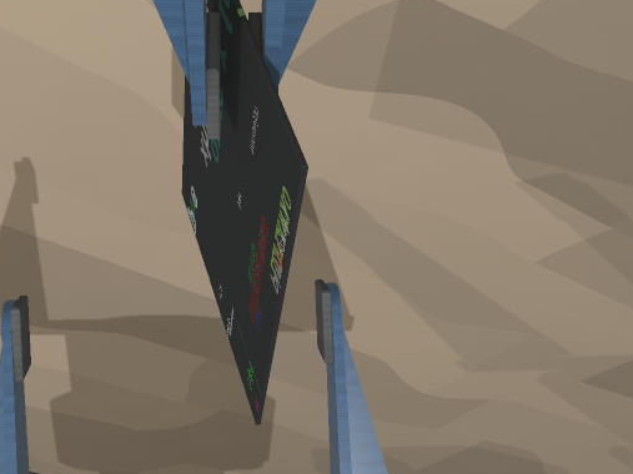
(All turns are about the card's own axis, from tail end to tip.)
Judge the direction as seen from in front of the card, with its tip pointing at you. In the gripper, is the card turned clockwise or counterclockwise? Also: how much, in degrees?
clockwise, 17 degrees

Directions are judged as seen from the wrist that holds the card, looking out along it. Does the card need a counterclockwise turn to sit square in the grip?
no

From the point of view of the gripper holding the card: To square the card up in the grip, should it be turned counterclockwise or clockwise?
clockwise
